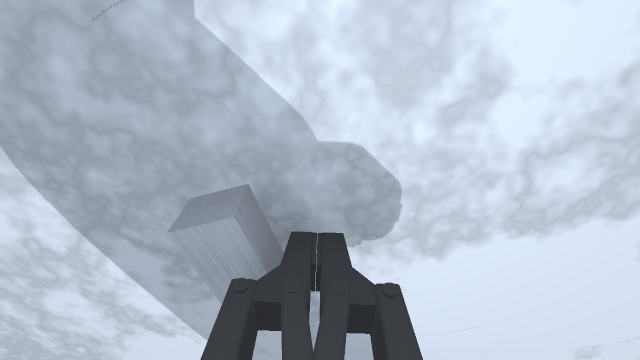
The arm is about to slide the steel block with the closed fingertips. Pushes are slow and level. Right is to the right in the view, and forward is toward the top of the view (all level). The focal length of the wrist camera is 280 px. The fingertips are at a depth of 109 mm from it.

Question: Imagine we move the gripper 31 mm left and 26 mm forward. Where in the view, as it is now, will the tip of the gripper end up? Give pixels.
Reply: [226, 191]

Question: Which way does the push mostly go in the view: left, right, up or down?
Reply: left

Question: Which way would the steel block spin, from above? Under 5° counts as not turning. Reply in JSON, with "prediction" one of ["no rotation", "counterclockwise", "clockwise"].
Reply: {"prediction": "counterclockwise"}
